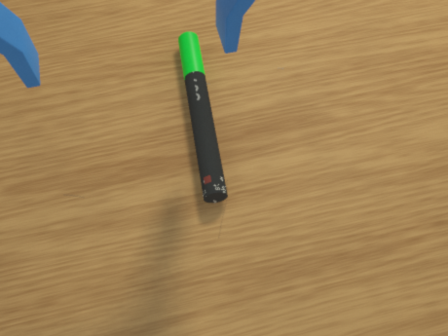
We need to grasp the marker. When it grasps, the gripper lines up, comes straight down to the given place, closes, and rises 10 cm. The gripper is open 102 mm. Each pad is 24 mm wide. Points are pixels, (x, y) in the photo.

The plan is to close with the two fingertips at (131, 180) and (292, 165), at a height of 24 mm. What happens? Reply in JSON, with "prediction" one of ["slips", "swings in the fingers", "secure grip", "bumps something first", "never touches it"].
{"prediction": "never touches it"}
